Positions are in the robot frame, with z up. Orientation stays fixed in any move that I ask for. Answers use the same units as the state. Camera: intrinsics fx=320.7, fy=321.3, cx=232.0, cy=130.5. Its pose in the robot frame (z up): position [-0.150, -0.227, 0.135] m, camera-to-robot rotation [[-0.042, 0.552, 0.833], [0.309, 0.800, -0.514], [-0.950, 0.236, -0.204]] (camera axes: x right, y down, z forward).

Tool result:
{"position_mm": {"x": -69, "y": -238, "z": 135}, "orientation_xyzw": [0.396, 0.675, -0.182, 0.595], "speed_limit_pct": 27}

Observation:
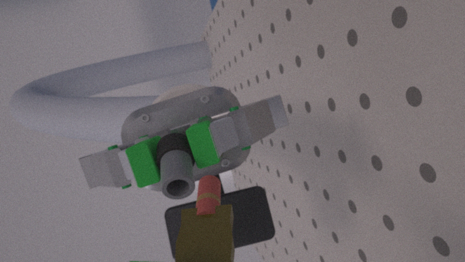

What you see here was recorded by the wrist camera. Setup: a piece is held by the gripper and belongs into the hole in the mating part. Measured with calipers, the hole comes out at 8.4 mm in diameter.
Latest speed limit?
27%
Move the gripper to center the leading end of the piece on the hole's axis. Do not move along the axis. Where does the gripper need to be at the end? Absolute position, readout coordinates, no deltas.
{"x": -61, "y": -236, "z": 146}
